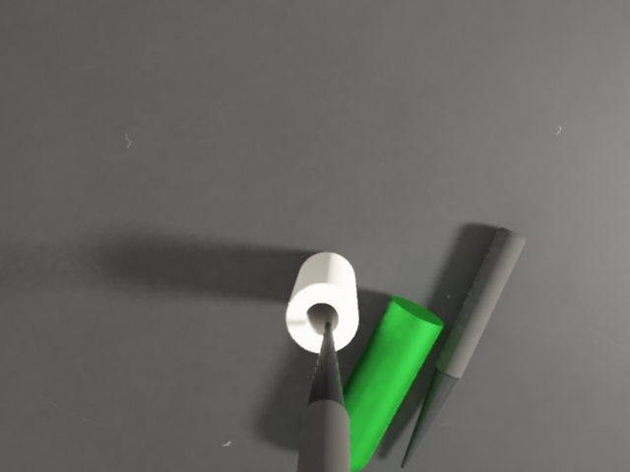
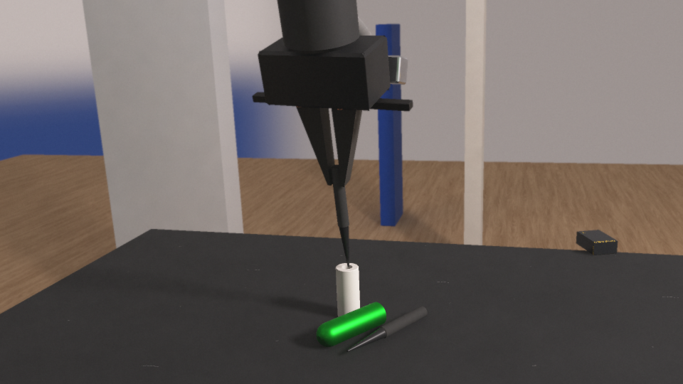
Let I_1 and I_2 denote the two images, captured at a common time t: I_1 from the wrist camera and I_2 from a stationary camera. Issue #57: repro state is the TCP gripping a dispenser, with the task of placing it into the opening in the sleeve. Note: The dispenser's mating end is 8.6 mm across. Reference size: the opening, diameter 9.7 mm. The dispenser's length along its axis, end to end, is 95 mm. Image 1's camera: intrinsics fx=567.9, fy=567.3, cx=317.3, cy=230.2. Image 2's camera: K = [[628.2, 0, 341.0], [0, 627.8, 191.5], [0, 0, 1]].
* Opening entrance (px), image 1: x=321, y=318
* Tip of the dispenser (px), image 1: x=328, y=324
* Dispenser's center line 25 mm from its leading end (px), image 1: x=326, y=375
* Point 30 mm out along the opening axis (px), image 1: x=317, y=359
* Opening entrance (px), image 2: x=347, y=266
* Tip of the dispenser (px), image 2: x=348, y=266
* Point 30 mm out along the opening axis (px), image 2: x=345, y=234
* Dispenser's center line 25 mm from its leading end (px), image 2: x=345, y=241
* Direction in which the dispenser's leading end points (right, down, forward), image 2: [0.11, 0.91, 0.41]
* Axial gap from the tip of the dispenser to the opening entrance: 1.3 mm
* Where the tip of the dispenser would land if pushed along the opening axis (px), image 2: x=348, y=267
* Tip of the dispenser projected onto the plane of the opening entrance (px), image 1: x=328, y=323
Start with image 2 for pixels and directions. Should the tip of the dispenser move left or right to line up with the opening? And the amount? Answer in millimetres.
1.3 mm left
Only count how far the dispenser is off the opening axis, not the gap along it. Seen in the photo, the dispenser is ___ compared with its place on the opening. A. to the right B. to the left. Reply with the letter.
A
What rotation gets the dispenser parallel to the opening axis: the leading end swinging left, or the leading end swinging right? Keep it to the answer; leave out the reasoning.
Left
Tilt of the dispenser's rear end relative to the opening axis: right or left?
Left
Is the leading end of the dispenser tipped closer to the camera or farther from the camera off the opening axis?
Farther
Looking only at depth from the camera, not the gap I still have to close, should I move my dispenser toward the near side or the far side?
Toward the far side.
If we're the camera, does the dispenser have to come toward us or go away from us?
away from us
